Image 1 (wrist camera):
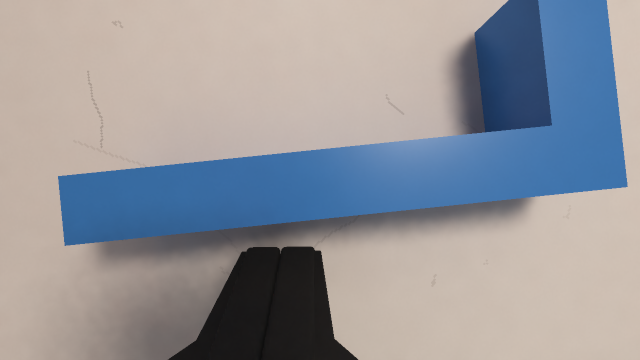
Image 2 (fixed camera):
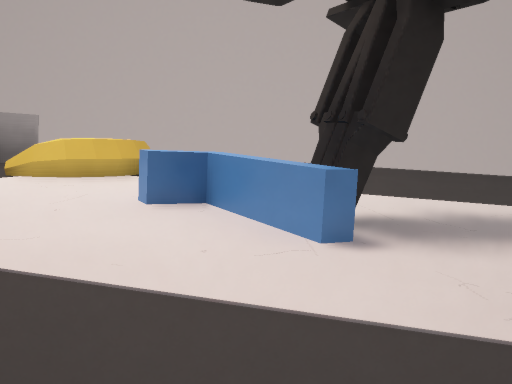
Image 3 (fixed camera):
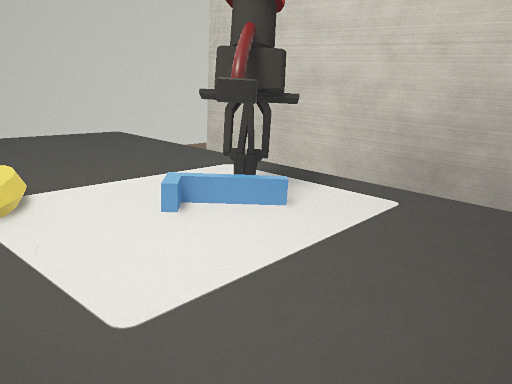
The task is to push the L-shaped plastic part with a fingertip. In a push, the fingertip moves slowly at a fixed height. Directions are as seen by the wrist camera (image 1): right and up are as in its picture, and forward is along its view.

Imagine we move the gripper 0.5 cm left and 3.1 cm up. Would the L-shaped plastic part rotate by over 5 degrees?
Yes
